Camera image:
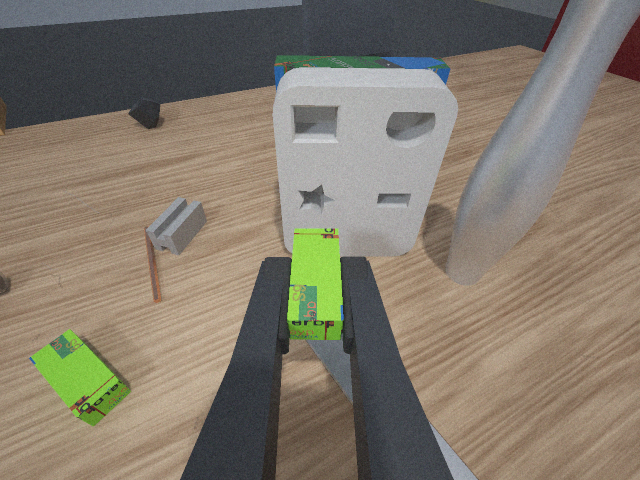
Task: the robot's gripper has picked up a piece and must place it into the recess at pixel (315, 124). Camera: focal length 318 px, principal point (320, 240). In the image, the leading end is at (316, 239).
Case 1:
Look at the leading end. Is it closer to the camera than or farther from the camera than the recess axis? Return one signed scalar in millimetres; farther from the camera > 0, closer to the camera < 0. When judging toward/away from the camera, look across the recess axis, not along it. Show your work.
Leading end at (316, 239), recess at (315, 124)
Gap along the axis ≈ 33.4 mm
Pushed straight in, it lands at (315, 181)
Its miss has a component of 56.1 px farther from the camera
Scale that way ≈ 2.33 px/mm
Offset = 56.1 / 2.33 = 24.1 mm
So: 24.1
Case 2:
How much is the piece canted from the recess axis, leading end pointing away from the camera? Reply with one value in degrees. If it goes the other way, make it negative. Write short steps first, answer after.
If it were straight, the piece would be seen about 45° from end-on
It's seen about 46° from end-on
Its back end leans 46 - 45 = 1° farther from the camera, so its leading end points closer to the camera
So: -1
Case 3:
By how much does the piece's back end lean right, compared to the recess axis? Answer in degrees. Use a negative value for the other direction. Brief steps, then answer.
Leading end at (316, 239)
30 mm back along its center line: (315, 319)
If it were straight, that would be at (317, 319)
The difference has a component of 1.5 px left
At about 3.71 px/mm, that's 1.5 / 3.71 = 0.4 mm
Its back end leans asin(0.4 / 30) = 1° that way, so its leading end points right
So: -1
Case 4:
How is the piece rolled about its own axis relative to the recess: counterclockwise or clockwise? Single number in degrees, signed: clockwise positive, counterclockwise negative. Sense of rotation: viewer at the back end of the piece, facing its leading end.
-1
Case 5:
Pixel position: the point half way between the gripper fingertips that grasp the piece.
(315, 265)
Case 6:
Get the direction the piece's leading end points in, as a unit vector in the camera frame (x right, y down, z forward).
[0.00, -0.72, 0.70]
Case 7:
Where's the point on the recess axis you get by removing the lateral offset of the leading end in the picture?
(316, 179)
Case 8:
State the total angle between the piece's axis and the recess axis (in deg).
1 deg
